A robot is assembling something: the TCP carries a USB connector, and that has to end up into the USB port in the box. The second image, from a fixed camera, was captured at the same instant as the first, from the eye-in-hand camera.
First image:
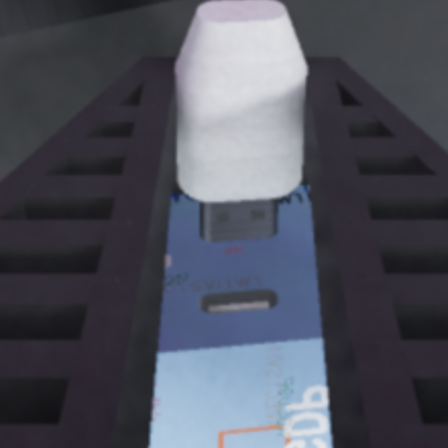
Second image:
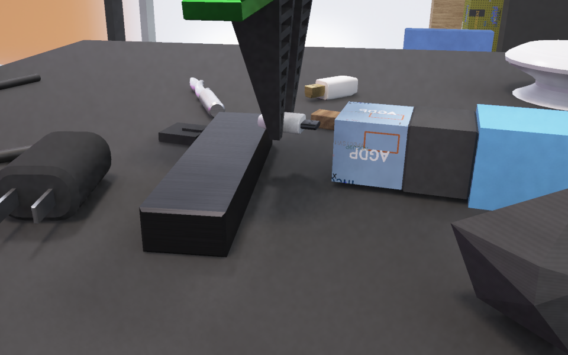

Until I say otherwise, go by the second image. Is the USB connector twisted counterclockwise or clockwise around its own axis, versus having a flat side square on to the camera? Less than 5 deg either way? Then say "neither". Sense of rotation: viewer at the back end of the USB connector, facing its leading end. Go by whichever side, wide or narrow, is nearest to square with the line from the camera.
Clockwise

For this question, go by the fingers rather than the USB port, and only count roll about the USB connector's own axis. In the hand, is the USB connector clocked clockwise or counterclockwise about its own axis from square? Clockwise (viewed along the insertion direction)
Counterclockwise

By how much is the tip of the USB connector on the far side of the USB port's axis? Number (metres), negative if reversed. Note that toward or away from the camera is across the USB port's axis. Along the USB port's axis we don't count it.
0.0000

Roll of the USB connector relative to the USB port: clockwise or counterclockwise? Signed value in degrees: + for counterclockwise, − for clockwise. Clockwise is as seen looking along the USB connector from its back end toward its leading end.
0
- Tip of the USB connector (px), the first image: (238, 234)
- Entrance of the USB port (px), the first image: (238, 301)
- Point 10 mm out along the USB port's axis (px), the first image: (238, 228)
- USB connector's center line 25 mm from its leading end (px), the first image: (241, 22)
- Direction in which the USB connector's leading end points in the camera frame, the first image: [-0.01, 0.89, 0.46]
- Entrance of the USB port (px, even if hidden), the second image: (339, 127)
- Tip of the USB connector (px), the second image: (318, 125)
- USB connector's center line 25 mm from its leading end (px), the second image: (263, 120)
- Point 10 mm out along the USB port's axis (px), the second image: (316, 125)
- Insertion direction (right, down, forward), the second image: [0.96, 0.12, -0.26]
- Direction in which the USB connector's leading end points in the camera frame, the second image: [0.96, 0.12, -0.26]
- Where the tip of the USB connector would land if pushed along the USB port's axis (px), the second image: (339, 127)
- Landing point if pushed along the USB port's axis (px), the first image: (238, 301)
